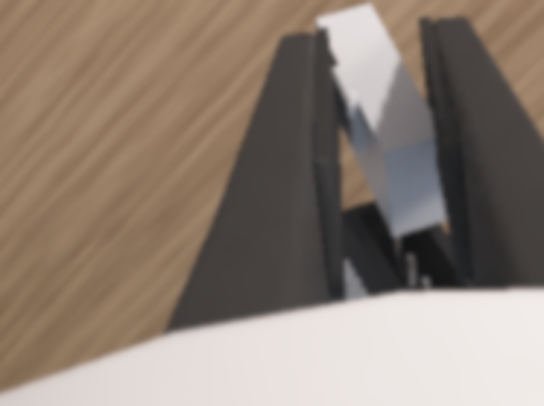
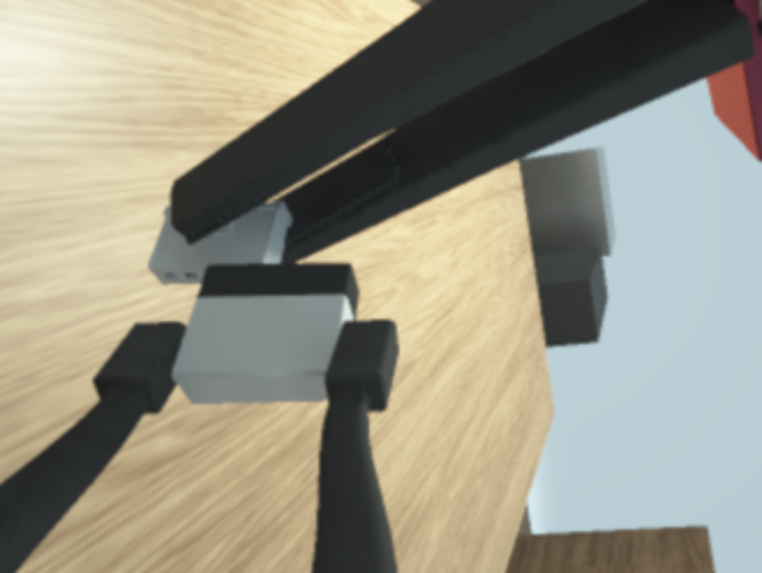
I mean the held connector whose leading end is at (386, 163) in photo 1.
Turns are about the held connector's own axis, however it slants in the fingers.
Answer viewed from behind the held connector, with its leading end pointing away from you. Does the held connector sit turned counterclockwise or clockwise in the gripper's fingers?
Counterclockwise
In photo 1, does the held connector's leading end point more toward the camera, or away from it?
Away
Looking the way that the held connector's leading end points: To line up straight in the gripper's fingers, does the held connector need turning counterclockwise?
No
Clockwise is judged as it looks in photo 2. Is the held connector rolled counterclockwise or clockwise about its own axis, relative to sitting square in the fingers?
Clockwise
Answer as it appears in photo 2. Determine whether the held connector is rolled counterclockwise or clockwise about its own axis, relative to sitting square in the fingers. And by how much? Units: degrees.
Clockwise, 15°
